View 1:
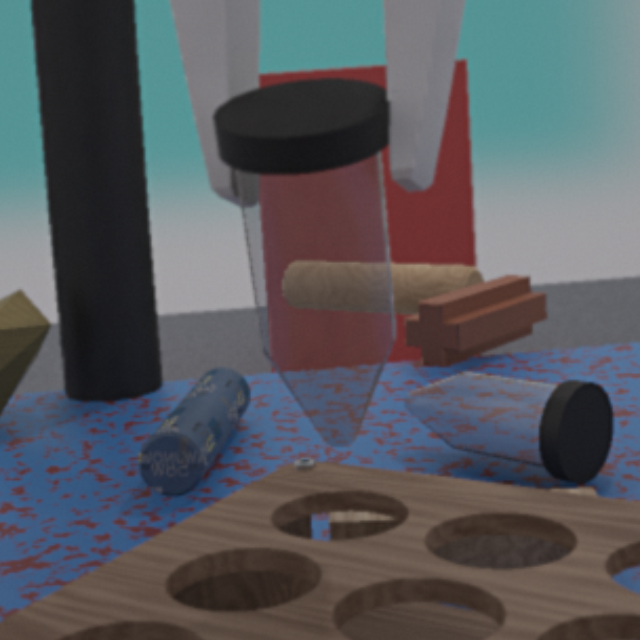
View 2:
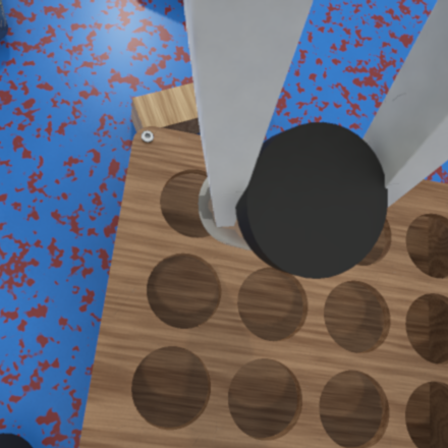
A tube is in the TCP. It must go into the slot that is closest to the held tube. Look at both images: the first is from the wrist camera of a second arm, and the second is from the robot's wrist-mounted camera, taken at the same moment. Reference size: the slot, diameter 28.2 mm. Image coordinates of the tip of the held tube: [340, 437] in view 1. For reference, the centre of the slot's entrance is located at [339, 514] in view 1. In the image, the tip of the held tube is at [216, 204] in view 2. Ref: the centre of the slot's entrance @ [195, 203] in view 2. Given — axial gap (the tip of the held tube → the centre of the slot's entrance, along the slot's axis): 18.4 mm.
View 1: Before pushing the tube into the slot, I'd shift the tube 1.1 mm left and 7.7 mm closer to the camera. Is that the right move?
Not yet. That move goes the wrong way. Tilt the tube's back end 3° right and 18° farther from the camera, pivoting on its tip. Move the tube 1.1 mm left and 7.7 mm farther from the camera. Then push it straight in.
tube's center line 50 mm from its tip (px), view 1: [312, 202]
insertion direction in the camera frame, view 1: [0.07, 0.99, 0.15]
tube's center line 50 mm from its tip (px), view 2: [279, 202]
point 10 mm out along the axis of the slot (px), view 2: [200, 194]
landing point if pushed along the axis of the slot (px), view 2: [206, 219]
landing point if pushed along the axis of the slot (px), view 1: [346, 527]
